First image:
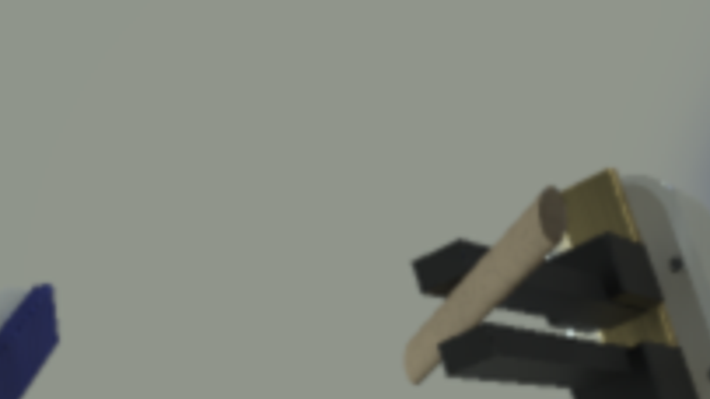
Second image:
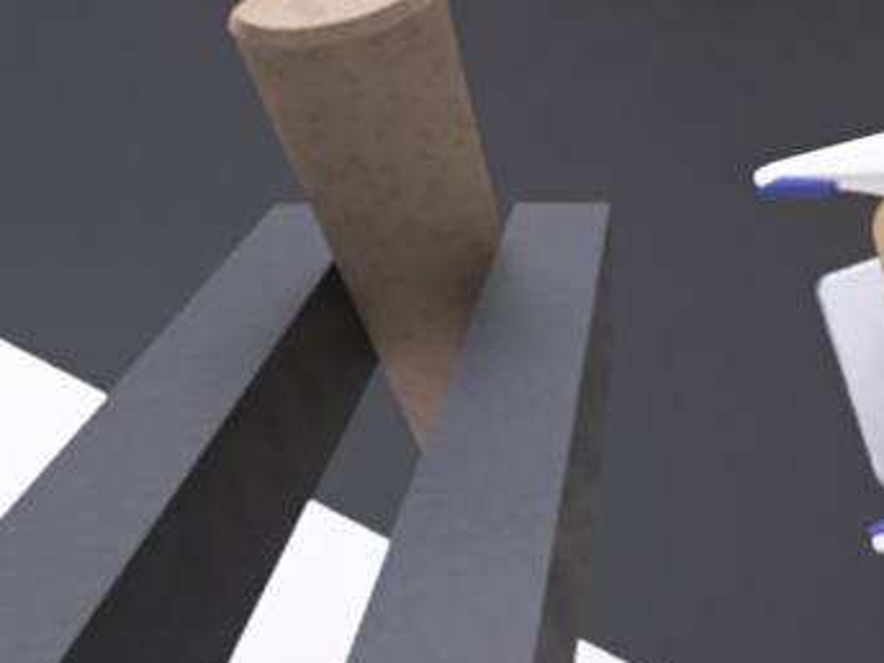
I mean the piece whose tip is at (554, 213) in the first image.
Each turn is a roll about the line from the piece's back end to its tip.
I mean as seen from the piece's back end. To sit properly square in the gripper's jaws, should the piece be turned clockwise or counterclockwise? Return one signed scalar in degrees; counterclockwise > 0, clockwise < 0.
-17
